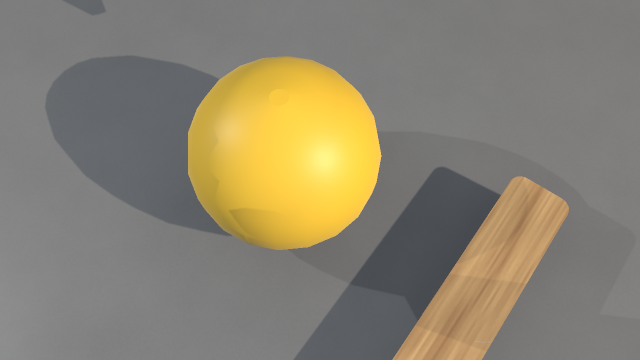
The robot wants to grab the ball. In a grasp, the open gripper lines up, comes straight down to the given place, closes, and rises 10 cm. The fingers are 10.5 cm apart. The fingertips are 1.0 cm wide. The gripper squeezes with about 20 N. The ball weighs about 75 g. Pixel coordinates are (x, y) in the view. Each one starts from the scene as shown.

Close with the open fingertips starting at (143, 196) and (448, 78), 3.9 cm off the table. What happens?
It's held firmly, and lifts cleanly.

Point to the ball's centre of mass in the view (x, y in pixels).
(284, 154)

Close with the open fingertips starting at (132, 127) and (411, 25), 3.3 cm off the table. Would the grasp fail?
Yes

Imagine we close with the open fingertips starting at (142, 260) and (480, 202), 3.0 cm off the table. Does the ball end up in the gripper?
No

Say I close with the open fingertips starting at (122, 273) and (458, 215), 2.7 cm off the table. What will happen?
It slips out as the fingers close.

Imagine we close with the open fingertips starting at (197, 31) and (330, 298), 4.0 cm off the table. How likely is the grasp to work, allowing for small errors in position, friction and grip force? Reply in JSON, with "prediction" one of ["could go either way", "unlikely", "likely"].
{"prediction": "could go either way"}

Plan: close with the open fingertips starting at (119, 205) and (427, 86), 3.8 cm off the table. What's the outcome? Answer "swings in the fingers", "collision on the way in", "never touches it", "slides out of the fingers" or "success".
success

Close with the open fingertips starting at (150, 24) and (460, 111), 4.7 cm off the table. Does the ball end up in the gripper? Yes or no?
No
